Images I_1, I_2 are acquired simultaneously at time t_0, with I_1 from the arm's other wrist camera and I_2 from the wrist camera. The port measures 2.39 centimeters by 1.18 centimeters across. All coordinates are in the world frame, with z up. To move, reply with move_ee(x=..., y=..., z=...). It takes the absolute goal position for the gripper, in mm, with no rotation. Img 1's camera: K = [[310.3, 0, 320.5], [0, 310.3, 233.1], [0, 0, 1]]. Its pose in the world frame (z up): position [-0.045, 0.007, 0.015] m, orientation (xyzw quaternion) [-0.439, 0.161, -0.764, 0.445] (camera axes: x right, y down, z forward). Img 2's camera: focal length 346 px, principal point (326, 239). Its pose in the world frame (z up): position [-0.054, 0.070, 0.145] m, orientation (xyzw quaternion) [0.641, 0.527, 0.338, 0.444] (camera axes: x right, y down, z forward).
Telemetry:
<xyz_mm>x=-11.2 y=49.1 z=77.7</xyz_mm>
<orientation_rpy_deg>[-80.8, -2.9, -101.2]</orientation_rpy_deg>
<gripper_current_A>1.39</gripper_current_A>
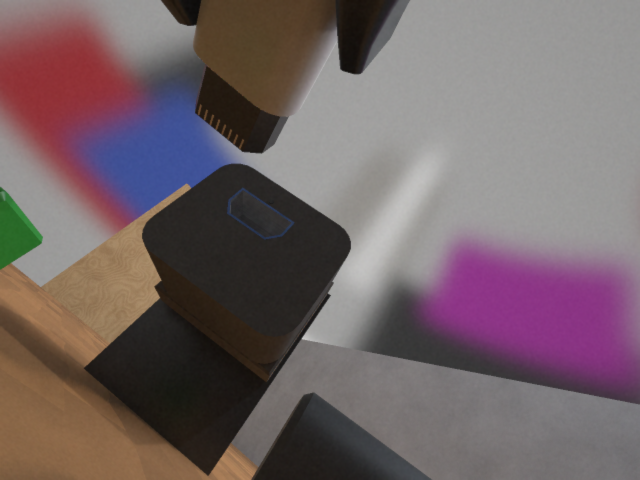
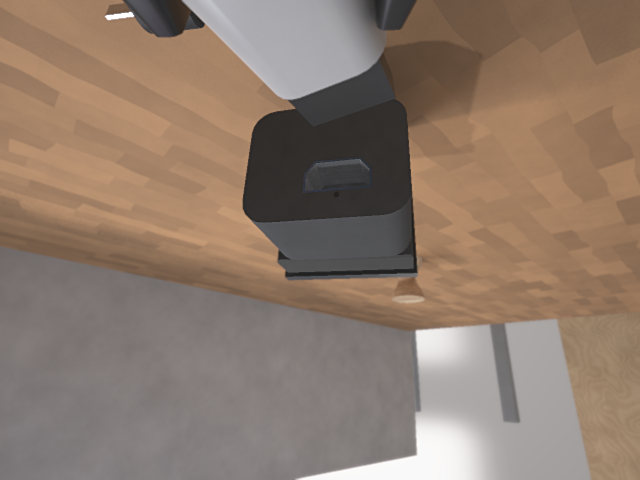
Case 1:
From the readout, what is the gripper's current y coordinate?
49.1
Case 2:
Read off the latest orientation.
[-80.8, -2.9, -101.2]
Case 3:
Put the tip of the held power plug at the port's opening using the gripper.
move_ee(x=24.5, y=38.5, z=79.1)
